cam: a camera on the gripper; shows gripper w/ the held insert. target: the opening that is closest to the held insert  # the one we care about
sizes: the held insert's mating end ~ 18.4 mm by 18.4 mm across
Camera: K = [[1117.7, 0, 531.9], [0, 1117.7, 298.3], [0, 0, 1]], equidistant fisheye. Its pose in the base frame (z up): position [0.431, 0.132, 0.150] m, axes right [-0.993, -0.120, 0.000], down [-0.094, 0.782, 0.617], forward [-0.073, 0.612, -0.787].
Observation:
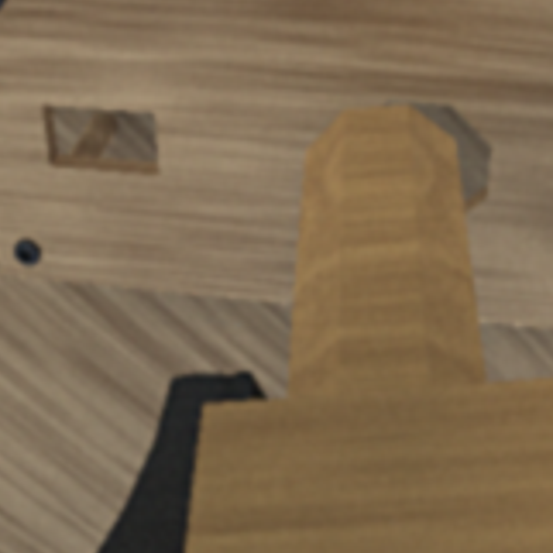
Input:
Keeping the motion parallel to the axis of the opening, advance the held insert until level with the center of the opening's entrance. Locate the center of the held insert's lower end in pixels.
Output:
(387, 147)
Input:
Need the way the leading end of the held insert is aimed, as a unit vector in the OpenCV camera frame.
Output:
[-0.12, -0.62, 0.77]
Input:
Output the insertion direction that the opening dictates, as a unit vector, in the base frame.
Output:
[0.00, 0.00, -1.00]
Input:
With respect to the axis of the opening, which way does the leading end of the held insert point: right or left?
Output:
Left
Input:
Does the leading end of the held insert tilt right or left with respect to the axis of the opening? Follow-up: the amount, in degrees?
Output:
Left, 7°
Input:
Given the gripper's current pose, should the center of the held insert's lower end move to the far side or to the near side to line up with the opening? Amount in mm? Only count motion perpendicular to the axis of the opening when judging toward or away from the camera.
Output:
Far side, 2 mm
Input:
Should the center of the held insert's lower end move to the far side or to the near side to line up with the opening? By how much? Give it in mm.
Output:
Far side, 2 mm
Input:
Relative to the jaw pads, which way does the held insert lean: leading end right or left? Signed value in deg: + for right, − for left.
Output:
-7
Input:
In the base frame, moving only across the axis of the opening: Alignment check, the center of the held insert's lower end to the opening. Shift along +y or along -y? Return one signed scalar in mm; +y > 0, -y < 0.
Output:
3
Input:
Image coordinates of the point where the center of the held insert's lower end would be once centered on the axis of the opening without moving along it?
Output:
(412, 191)
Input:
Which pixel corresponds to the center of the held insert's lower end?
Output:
(382, 171)
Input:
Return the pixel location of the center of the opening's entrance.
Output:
(416, 167)
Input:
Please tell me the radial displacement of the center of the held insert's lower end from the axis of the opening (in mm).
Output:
5 mm
